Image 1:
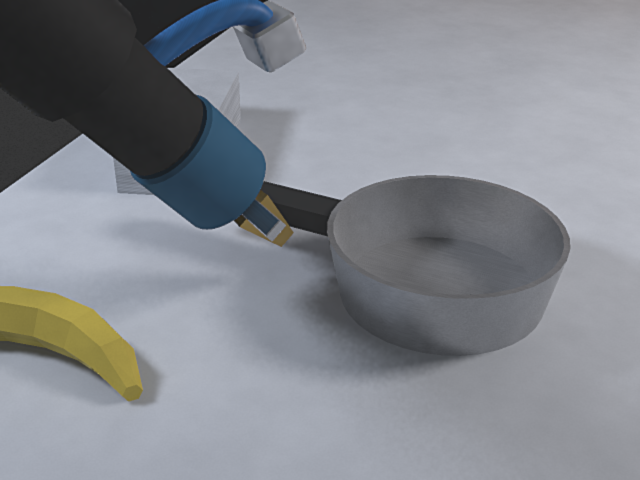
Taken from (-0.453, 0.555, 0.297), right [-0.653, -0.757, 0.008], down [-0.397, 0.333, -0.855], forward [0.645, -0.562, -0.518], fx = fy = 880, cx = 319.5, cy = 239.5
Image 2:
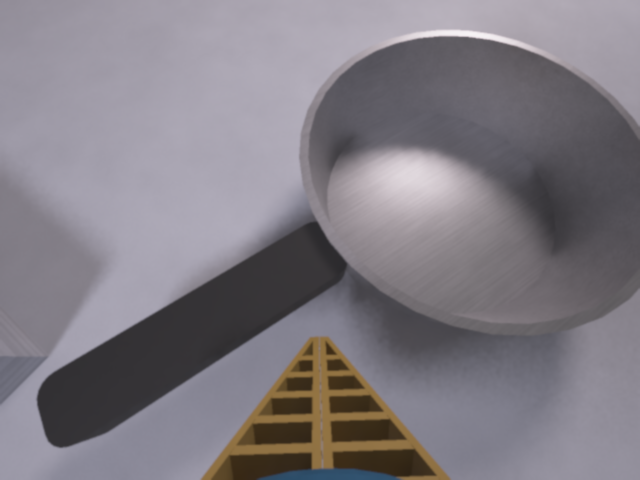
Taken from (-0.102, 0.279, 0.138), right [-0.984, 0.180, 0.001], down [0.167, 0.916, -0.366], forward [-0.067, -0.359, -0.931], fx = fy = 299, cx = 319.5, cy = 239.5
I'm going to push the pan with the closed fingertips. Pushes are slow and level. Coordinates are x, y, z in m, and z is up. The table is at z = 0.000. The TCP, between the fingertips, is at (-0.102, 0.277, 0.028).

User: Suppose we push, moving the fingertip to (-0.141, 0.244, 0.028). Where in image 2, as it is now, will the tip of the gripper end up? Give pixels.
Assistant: (401, 242)

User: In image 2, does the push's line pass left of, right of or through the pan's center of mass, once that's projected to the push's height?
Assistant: Through it

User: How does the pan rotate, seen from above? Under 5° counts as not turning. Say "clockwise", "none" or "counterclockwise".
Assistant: none

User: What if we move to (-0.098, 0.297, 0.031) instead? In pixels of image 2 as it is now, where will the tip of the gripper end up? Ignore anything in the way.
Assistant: (316, 420)

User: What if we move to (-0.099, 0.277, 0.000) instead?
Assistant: (312, 353)

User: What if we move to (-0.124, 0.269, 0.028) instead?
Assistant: (374, 315)

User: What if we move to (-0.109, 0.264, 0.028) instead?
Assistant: (330, 307)

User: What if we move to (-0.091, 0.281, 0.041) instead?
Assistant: (283, 371)
